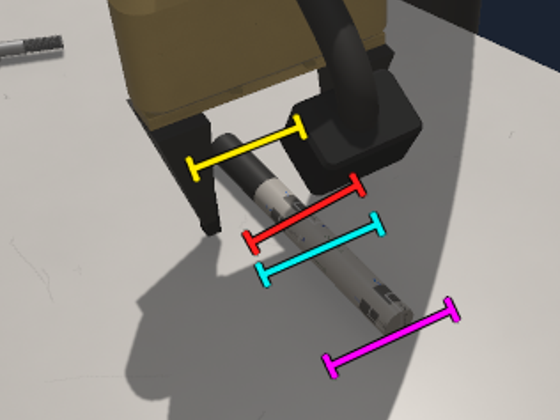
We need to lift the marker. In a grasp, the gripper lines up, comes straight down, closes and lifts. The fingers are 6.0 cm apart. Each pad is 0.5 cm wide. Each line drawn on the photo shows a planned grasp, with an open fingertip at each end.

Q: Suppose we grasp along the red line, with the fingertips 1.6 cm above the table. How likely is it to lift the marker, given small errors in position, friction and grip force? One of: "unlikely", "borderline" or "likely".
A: unlikely
